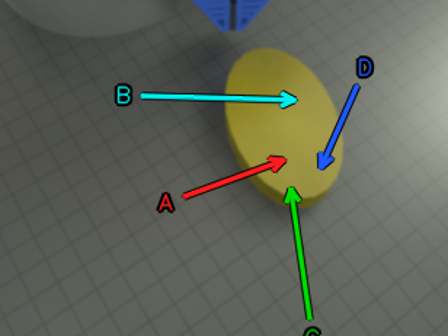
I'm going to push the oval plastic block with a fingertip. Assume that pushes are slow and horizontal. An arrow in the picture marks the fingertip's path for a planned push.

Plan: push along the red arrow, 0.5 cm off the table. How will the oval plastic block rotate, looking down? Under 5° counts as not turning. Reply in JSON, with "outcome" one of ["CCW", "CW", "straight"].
{"outcome": "CCW"}
